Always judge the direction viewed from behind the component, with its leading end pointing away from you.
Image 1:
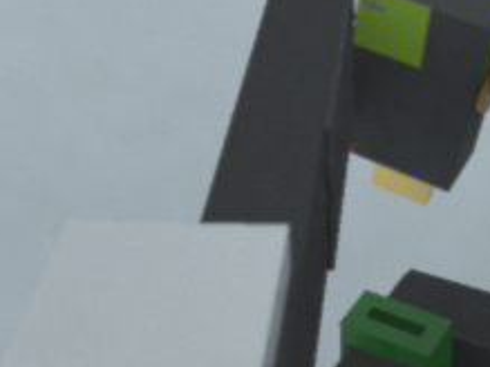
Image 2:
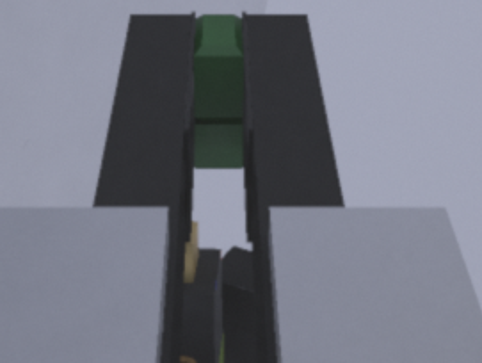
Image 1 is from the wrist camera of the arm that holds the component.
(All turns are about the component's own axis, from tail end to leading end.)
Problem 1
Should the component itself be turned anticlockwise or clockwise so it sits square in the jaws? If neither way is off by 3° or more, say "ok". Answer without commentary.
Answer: anticlockwise

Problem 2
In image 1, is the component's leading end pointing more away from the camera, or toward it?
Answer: away
